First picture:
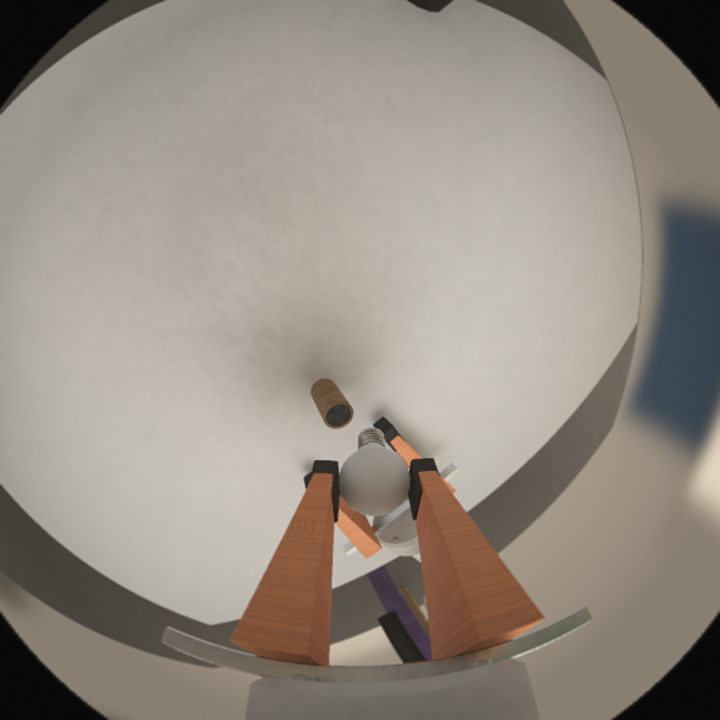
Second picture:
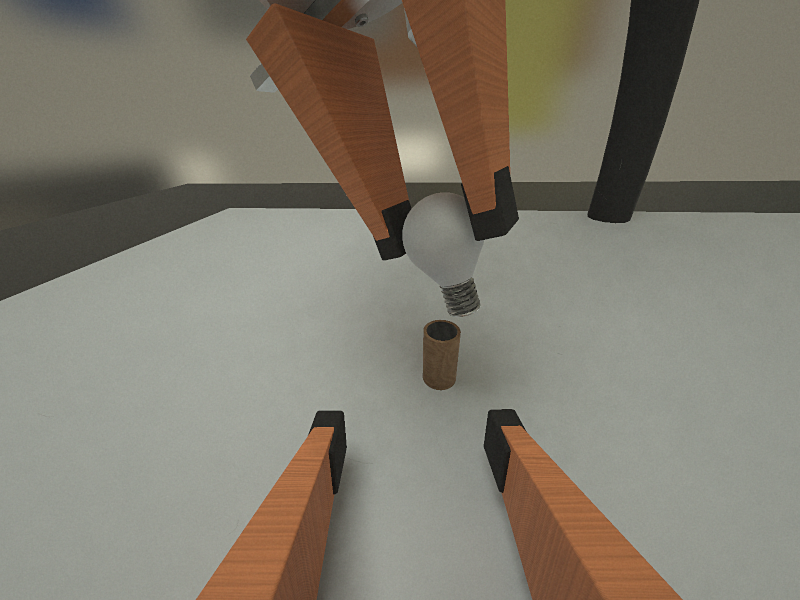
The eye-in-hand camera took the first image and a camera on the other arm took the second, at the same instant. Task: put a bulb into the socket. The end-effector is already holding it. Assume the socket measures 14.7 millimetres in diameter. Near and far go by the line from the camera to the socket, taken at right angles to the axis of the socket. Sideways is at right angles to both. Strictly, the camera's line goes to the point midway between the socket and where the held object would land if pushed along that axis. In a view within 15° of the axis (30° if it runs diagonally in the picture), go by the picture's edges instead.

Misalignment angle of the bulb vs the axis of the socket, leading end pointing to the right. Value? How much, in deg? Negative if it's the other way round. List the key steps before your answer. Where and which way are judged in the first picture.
Leading end at (371, 437)
30 mm back along its center line: (374, 478)
If it were straight, that would be at (398, 475)
The difference has a component of 21.7 px to the left
At about 2.3 px/mm, that's 21.7 / 2.3 = 9.4 mm
Its rear end leans asin(9.4 / 30) = 18° that way, so its leading end points to the right
Answer: 18
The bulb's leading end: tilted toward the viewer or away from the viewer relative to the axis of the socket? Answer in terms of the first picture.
Away
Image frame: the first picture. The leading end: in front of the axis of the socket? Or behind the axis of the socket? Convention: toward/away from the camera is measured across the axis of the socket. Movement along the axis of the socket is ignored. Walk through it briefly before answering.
The first picture: leading end at (371, 437), socket at (338, 415)
The second picture: leading end at (464, 309), socket at (441, 330)
Let g be the gap along the axis, d the offset away from the first picture's camera, and s the offset to the right in the first picture
s ≈ 7.9 mm
In the first picture it looks 18.6 mm out along the axis: 0.59 g + 0.8 d - 0.04 s = 18.6
In the second picture it looks 9.4 mm out along the axis: 0.78 g - 0.62 d + 0.05 s = 9.4
Solving: g = 19.1 mm, d = 9.5 mm
Answer: Behind
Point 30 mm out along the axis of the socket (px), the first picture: (358, 448)
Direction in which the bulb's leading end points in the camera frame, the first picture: [-0.01, -0.34, 0.94]
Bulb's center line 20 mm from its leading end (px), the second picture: (451, 264)
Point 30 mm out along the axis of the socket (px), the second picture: (445, 274)
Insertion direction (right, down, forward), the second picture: [0.03, 0.84, 0.54]
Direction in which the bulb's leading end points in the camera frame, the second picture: [0.33, 0.89, 0.32]
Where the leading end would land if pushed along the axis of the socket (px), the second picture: (460, 344)
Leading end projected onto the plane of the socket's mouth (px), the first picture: (357, 419)
